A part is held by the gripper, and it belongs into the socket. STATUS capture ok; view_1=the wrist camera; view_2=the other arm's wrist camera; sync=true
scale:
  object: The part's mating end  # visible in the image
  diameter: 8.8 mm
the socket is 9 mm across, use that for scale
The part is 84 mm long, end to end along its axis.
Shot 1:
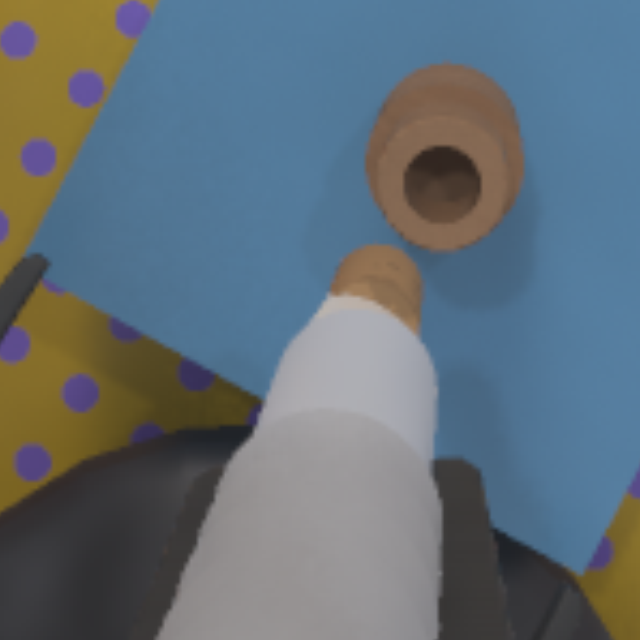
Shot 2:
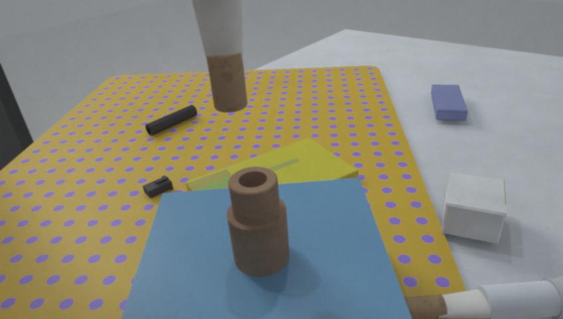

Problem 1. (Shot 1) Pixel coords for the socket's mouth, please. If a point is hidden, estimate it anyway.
[442, 184]
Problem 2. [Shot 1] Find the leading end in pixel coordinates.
[378, 288]
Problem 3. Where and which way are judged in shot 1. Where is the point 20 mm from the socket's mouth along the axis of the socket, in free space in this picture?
[437, 225]
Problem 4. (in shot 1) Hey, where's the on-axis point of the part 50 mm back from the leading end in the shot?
[333, 495]
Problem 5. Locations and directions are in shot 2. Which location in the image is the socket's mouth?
[252, 179]
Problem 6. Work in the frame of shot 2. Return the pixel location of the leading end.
[231, 105]
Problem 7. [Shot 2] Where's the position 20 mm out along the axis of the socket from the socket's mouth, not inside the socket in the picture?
[245, 121]
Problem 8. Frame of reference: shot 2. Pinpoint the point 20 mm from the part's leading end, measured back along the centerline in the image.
[220, 28]
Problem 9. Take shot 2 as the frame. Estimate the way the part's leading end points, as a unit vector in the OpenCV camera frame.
[0.06, 0.86, 0.52]
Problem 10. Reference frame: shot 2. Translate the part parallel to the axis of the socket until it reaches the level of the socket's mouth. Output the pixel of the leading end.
[242, 192]
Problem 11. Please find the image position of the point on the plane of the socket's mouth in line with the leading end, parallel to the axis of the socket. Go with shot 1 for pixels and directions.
[393, 222]
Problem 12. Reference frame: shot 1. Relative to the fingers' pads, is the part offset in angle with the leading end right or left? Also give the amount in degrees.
left, 0.3°
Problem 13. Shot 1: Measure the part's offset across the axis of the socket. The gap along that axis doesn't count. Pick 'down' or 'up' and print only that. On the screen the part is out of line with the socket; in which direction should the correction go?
up
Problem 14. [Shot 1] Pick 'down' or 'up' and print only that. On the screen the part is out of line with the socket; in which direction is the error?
down
